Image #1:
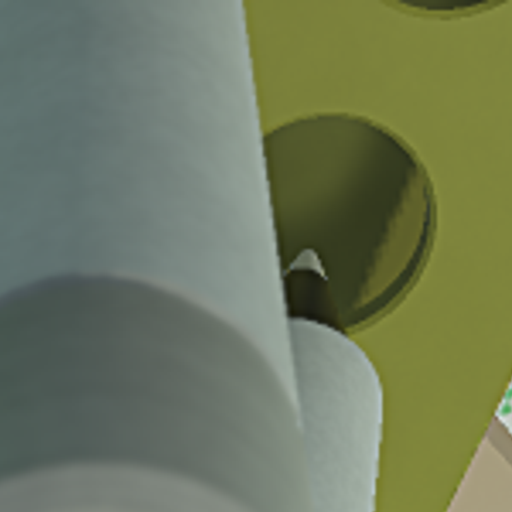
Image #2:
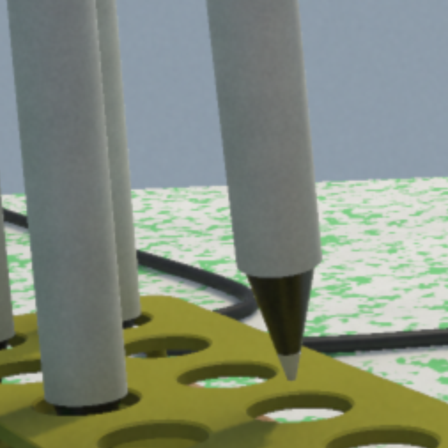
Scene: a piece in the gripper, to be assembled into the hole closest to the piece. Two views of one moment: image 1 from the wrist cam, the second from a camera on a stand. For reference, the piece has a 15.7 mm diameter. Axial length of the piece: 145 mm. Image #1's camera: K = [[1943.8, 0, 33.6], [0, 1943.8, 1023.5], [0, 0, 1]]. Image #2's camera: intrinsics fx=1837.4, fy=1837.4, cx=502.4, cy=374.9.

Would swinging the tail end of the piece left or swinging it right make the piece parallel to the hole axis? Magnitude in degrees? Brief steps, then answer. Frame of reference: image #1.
Leading end at [307, 257]
10 mm back along its center line: [298, 317]
If it were straight, that would be at [316, 308]
The difference has a component of 18.8 px left
At about 11.96 px/mm, that's 18.8 / 11.96 = 1.6 mm
Its tail end leans asin(1.6 / 10) = 9° that way, so its leading end points right
So: Right, 9°

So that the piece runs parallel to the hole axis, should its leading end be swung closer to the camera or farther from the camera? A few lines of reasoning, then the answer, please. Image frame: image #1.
Leading end at [307, 257]
10 mm back along its center line: [298, 317]
If it were straight, that would be at [316, 308]
The difference has a component of 5.1 px farther from the camera
At about 11.08 px/mm, that's 5.1 / 11.08 = 0.5 mm
Its tail end leans asin(0.5 / 10) = 3° that way, so its leading end points closer to the camera
So: Farther

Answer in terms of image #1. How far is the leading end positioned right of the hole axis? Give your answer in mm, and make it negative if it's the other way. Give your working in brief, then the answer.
Leading end at [307, 257], hole at [318, 232]
Gap along the axis ≈ 5.5 mm
Pushed straight in, it lands at [303, 231]
Its miss has a component of 15.0 px left
Scale that way ≈ 11.27 px/mm
Offset = 15.0 / 11.27 = 1.3 mm
So: -1.3

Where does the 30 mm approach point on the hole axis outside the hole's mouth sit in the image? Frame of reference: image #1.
[347, 392]

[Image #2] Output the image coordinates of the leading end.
[291, 379]

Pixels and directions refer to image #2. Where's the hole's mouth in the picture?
[298, 405]

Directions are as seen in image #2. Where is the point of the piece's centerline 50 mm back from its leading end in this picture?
[264, 121]

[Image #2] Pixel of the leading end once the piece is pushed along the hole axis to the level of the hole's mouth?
[293, 407]
